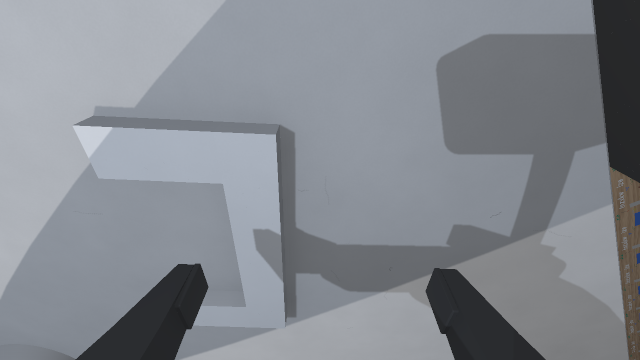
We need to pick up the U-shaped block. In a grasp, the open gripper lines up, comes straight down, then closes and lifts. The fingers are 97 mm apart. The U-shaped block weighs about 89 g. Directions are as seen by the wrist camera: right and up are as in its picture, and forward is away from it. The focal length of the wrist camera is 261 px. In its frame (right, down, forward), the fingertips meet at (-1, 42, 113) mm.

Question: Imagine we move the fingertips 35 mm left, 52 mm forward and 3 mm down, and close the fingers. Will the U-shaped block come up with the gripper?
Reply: Yes.

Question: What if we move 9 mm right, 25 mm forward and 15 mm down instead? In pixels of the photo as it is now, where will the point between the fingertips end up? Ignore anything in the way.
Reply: (335, 289)

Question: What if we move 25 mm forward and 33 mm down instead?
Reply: (317, 322)

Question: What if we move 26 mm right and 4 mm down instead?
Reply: (377, 285)
